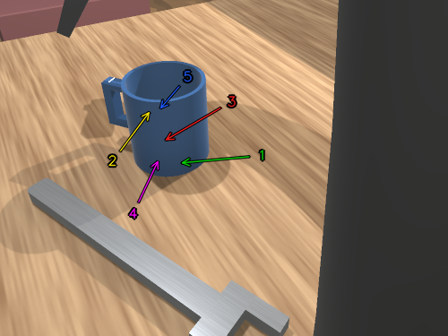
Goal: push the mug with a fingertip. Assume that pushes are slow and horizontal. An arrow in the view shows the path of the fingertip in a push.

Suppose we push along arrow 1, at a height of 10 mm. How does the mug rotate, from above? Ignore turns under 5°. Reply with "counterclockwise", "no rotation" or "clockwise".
clockwise
